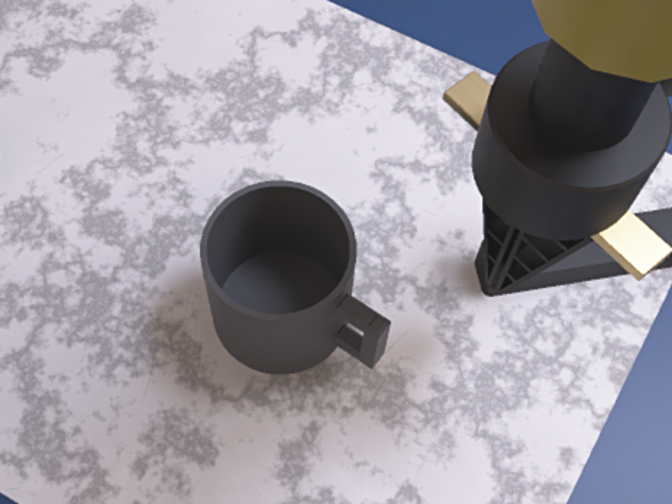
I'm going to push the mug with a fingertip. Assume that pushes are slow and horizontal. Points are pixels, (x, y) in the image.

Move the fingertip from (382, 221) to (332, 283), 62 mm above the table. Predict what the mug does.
It slides, and turns clockwise by about 20° (seen from above).
